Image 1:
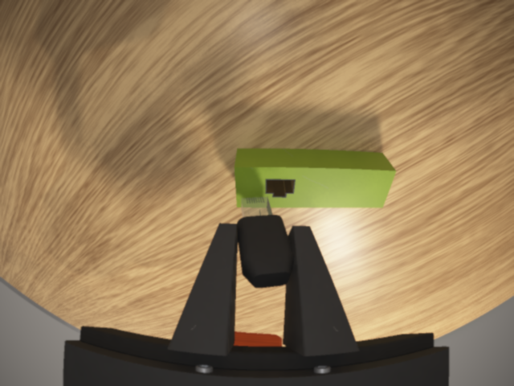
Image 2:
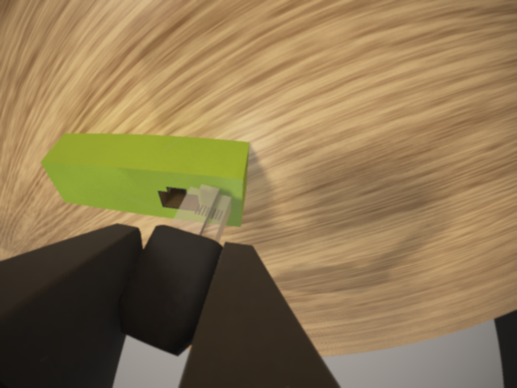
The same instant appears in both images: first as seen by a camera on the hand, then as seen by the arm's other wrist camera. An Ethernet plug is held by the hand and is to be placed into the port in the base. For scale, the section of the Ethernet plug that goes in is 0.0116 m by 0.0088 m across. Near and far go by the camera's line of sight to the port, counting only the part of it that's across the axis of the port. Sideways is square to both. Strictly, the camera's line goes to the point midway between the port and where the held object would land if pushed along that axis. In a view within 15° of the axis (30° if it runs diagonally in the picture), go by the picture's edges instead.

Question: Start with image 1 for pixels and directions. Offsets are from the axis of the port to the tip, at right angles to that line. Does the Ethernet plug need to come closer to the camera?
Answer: Yes.
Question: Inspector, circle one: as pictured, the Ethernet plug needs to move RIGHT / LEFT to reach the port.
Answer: Right
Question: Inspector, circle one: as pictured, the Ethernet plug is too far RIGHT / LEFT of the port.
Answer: Left
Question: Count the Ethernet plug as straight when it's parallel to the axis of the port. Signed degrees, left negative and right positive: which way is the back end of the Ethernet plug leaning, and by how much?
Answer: +9°
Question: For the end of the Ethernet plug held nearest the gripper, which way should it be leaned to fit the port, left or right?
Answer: left
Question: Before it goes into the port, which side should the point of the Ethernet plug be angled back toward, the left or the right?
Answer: It should be angled back toward the right.
